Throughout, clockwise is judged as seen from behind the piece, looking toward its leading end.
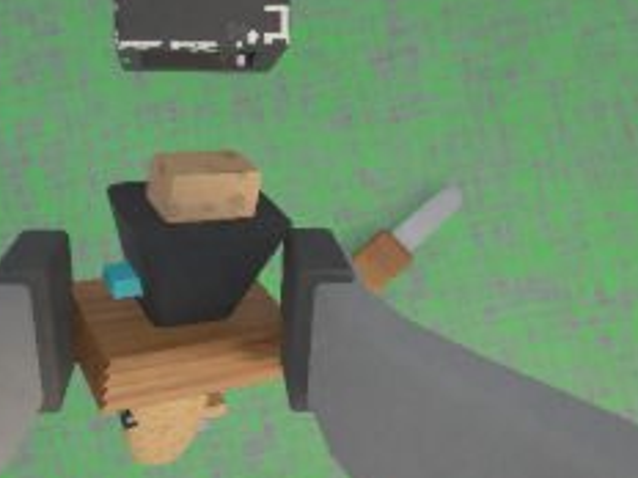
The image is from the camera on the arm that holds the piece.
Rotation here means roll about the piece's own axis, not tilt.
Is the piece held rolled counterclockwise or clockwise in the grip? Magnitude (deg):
25° clockwise

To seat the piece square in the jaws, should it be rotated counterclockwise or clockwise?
counterclockwise
